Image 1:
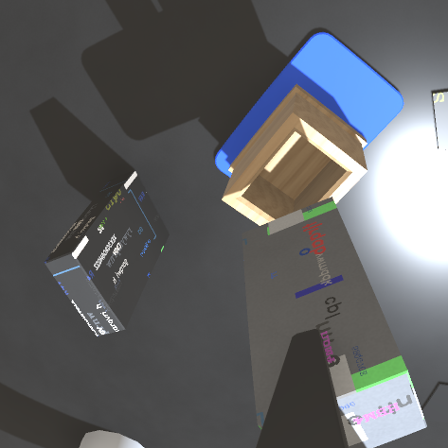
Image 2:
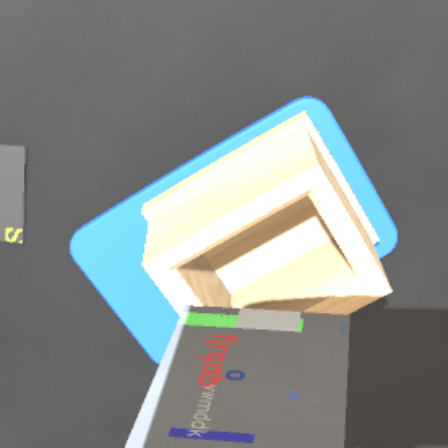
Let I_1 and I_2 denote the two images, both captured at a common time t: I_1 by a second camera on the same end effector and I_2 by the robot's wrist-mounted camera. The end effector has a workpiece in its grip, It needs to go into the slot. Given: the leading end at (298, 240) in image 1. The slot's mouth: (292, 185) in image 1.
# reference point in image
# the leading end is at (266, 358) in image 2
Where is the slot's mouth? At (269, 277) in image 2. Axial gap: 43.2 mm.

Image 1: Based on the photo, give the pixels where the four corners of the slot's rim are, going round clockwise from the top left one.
(295, 132), (347, 172), (291, 232), (240, 197)
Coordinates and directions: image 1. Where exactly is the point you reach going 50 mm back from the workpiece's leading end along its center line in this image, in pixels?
(322, 332)
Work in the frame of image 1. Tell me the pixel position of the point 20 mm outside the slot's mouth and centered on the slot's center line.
(290, 206)
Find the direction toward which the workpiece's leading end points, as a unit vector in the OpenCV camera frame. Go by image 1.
[-0.19, -0.53, 0.83]
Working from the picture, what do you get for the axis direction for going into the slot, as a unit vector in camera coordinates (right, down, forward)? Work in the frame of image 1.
[-0.02, -0.55, 0.83]
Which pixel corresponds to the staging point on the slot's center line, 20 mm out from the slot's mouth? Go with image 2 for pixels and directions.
(274, 315)
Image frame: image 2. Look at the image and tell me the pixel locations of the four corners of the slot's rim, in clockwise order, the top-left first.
(175, 271), (308, 197), (361, 284), (233, 351)
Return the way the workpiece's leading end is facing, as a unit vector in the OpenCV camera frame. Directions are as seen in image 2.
[0.14, -0.51, 0.85]
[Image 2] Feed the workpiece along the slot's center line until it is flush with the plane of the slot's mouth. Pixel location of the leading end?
(256, 267)
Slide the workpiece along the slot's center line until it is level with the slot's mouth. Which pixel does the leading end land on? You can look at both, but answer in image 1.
(302, 188)
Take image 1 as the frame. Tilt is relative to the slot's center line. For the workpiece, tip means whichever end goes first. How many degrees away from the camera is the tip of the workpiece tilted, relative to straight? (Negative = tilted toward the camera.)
2°
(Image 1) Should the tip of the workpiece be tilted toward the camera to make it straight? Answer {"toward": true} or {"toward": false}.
{"toward": true}
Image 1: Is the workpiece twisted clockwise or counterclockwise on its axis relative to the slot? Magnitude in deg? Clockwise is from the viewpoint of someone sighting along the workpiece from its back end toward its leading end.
Clockwise, 31 degrees
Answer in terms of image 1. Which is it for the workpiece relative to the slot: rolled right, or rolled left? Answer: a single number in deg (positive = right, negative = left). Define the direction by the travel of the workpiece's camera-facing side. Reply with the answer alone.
31
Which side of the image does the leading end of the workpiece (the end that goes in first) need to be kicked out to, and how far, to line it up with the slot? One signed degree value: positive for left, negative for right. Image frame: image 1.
-9°
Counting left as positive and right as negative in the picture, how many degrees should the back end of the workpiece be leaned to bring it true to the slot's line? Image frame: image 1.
9°
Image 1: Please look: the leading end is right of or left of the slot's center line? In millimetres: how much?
Right, 4.3 mm
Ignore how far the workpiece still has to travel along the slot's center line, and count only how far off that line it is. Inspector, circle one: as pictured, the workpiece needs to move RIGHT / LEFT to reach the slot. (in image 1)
Left
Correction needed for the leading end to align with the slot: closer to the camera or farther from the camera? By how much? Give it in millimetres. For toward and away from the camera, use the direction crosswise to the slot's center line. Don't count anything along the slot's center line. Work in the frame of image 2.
Farther, 3.3 mm
